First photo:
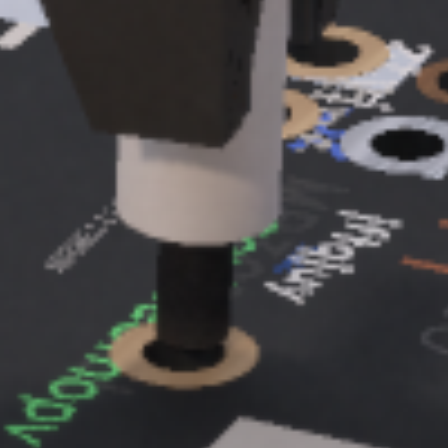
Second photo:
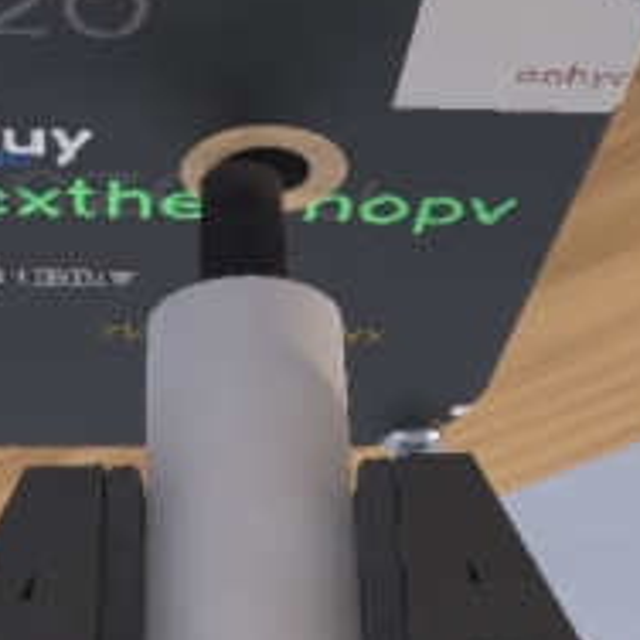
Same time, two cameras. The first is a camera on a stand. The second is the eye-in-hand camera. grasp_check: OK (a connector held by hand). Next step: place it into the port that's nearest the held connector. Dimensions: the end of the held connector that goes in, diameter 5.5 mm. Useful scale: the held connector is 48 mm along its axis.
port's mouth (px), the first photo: (184, 353)
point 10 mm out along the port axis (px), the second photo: (268, 309)
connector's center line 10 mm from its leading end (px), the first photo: (197, 219)
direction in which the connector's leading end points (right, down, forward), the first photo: [-0.05, 0.89, 0.45]
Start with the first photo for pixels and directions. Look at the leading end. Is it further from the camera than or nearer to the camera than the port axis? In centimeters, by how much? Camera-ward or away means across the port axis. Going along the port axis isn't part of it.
0.15 cm further
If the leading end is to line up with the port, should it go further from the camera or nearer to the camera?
nearer
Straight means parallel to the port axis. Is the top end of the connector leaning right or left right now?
Right
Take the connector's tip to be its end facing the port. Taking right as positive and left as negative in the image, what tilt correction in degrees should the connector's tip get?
1.8°
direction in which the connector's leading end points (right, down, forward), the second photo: [-0.05, -0.75, 0.66]
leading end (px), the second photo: (240, 174)
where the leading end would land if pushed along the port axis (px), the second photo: (240, 171)
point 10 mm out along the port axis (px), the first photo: (185, 230)
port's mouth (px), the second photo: (264, 170)
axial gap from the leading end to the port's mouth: 0.02 cm
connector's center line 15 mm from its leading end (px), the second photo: (246, 385)
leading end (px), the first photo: (191, 341)
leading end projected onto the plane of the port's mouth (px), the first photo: (191, 344)
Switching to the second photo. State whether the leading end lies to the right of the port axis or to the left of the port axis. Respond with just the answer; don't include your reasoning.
left
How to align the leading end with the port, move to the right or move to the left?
right
